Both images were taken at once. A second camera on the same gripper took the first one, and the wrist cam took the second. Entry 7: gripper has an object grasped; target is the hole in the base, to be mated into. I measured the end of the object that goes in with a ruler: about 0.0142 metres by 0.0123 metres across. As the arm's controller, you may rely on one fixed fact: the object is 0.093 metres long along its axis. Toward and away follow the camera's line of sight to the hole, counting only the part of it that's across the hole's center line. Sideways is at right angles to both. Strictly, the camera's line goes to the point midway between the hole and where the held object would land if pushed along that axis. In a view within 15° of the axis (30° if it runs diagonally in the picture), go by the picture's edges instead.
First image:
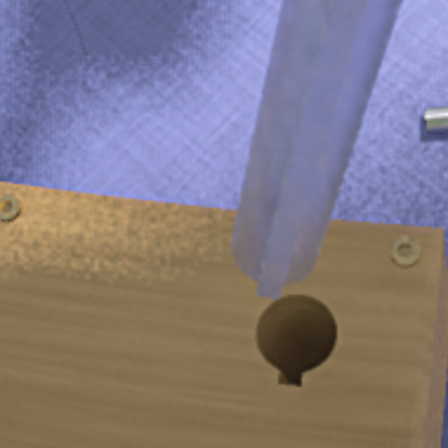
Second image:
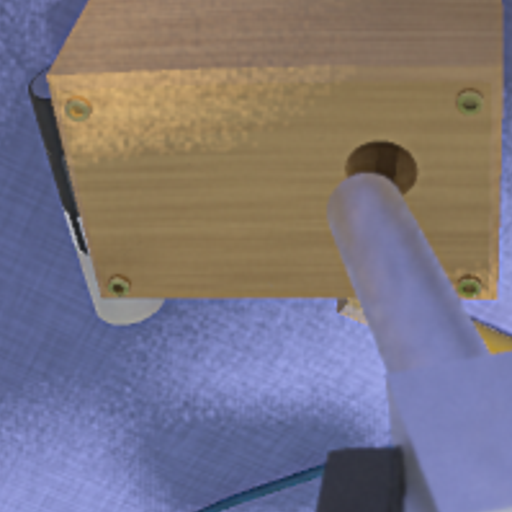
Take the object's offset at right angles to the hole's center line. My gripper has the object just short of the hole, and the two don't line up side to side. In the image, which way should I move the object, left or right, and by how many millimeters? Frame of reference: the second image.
Right, 1.9 mm
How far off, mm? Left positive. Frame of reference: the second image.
1.9 mm
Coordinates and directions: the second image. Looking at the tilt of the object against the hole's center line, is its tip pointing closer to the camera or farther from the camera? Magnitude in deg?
farther, 17 degrees
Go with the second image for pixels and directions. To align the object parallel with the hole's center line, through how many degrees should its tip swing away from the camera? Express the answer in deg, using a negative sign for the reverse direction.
-17
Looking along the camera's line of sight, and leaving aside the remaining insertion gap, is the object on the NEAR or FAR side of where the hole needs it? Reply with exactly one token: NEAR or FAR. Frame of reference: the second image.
NEAR
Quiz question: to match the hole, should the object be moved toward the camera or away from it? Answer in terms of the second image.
Away from it
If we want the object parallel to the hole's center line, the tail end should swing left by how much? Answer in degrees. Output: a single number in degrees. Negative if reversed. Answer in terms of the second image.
13
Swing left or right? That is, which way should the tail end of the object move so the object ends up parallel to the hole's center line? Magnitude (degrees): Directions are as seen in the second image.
left, 13 degrees
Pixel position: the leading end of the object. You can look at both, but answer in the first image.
(274, 248)
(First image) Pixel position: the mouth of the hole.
(296, 333)
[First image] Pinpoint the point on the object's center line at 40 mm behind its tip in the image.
(324, 61)
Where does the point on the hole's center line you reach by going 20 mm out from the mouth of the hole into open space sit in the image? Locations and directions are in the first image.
(274, 296)
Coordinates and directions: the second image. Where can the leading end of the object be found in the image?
(364, 209)
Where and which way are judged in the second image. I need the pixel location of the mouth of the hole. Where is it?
(381, 171)
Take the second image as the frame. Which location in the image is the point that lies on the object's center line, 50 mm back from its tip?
(436, 359)
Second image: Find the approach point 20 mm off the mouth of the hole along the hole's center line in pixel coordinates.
(372, 242)
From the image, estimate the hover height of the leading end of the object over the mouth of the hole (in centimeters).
2.03 cm
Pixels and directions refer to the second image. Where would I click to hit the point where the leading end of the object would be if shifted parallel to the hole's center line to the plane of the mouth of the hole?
(374, 138)
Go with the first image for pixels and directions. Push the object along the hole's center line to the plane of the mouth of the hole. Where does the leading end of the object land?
(296, 290)
